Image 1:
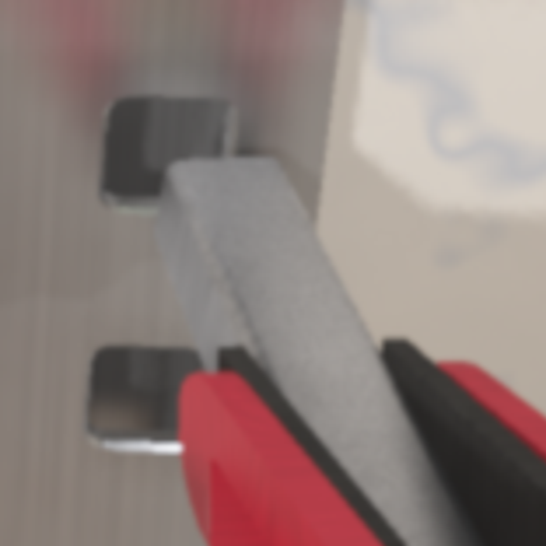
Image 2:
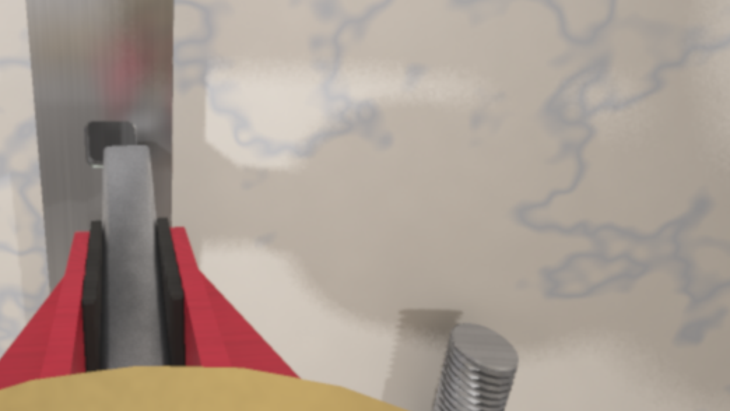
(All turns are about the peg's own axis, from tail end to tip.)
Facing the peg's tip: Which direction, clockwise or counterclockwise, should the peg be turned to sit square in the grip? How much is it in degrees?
0.0°
